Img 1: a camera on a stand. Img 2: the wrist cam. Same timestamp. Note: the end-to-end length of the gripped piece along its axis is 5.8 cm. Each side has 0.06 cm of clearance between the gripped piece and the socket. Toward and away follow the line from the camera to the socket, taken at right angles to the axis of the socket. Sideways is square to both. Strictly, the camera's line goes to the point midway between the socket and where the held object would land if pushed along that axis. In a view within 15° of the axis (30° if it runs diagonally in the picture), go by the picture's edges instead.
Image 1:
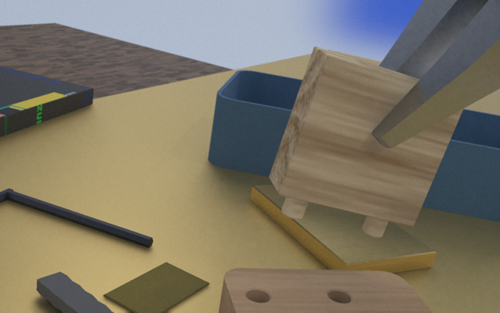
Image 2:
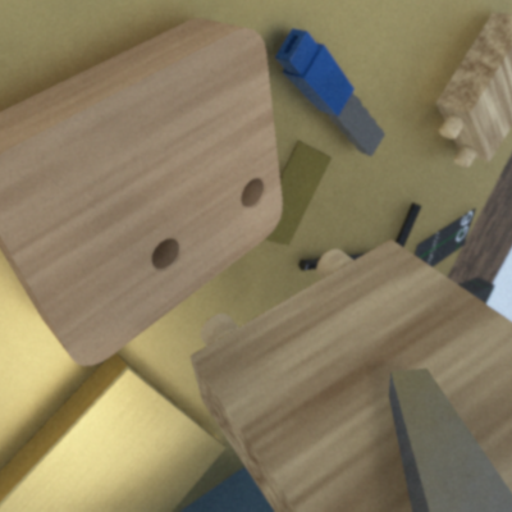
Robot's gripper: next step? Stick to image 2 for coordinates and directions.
Tilt the gripped piece's tail end 8 degrees up in the image and 5 degrees away from the camera, pivoting on its leading end. Shift the gripped piece 6.0 mm up in the image and 3.6 mm away from the camera. Then slide it straight in.

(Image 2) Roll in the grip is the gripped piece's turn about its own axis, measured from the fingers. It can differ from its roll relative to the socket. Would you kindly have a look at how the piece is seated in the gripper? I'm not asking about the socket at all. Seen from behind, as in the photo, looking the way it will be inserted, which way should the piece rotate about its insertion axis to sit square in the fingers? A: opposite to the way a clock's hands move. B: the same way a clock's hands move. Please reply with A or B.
A

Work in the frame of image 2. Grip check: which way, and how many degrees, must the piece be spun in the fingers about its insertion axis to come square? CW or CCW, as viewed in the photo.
CCW 2°
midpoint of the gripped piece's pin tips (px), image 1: (332, 224)
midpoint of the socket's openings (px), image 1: (299, 295)
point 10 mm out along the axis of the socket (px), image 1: (304, 272)
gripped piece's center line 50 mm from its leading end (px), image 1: (382, 93)
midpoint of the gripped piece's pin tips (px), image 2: (273, 292)
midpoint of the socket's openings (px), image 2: (212, 222)
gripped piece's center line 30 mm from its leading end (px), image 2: (370, 389)
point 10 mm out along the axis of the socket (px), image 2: (236, 238)
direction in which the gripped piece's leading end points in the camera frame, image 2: [-0.47, -0.48, 0.74]
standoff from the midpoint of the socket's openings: 29.8 mm
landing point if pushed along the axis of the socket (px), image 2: (193, 236)
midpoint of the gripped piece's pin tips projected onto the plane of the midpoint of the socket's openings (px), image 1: (317, 295)

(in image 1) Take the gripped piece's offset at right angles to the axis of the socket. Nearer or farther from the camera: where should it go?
nearer

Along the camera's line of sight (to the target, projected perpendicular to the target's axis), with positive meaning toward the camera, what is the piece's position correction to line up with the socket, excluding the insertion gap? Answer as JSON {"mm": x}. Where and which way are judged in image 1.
{"mm": 2.8}
